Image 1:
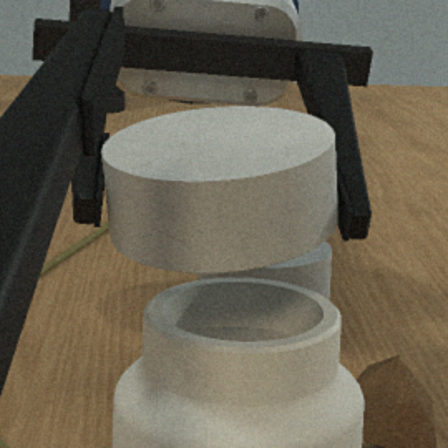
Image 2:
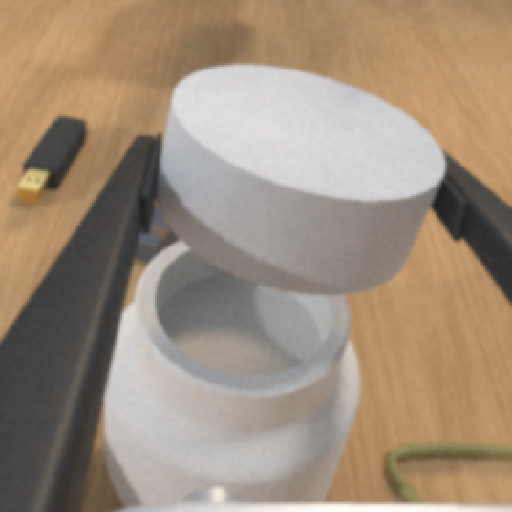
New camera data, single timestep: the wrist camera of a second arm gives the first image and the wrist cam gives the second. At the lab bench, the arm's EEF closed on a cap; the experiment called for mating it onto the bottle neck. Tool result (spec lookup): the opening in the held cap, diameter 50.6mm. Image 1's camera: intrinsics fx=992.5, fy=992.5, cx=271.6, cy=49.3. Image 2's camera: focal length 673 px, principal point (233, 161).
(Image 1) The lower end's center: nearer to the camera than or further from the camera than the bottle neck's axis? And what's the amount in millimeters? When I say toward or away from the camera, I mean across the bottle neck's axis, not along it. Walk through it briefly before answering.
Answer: Image 1: lower end at (224, 222), bottle neck at (242, 309)
Image 2: lower end at (283, 208), bottle neck at (244, 300)
Let g be the gap along the axis, d the offset away from image 1's camera, and s the offset to the right in image 1
s ≈ -5.3 mm
In image 1 it looks 20.1 mm out along the axis: 0.94 g + 0.35 d = 20.1
In image 2 it looks 20.4 mm out along the axis: 0.68 g - 0.73 d - 0.03 s = 20.4
Solving: g = 23.5 mm, d = -5.8 mm
=> Nearer, 5.8 mm
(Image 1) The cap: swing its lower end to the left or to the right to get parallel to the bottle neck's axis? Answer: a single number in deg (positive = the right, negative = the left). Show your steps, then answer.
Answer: Lower end at (224, 222)
20 mm back along its center line: (219, 144)
If it were straight, that would be at (227, 141)
The difference has a component of 8.0 px to the left
At about 4.18 px/mm, that's 8.0 / 4.18 = 1.9 mm
Its top leans asin(1.9 / 20) = 5° that way, so its lower end points to the right
=> -5
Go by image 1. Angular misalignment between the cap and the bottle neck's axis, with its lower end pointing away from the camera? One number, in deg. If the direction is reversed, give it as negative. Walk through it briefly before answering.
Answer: Lower end at (224, 222)
20 mm back along its center line: (219, 144)
If it were straight, that would be at (227, 141)
The difference has a component of 2.0 px nearer to the camera
At about 0.84 px/mm, that's 2.0 / 0.84 = 2.4 mm
Its top leans asin(2.4 / 20) = 7° that way, so its lower end points further from the camera
=> +7
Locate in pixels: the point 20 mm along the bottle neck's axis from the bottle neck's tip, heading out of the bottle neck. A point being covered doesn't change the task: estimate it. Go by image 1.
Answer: (245, 231)
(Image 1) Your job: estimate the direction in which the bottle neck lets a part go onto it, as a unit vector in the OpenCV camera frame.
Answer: [-0.04, 0.99, 0.10]
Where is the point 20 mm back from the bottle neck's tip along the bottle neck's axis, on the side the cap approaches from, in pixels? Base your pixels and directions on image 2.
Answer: (254, 235)
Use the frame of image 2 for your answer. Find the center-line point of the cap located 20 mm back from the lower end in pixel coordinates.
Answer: (307, 127)
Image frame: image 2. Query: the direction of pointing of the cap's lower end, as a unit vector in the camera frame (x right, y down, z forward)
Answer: [-0.21, 0.85, 0.48]
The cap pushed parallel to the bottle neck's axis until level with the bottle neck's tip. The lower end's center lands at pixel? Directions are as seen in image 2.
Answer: (268, 285)
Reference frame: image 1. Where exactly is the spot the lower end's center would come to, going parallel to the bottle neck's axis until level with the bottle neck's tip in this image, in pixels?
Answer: (221, 317)
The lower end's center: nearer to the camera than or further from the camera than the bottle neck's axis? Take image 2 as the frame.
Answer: Further
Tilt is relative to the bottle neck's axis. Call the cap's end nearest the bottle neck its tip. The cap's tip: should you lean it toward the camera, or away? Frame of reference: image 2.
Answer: away
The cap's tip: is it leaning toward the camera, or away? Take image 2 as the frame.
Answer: toward
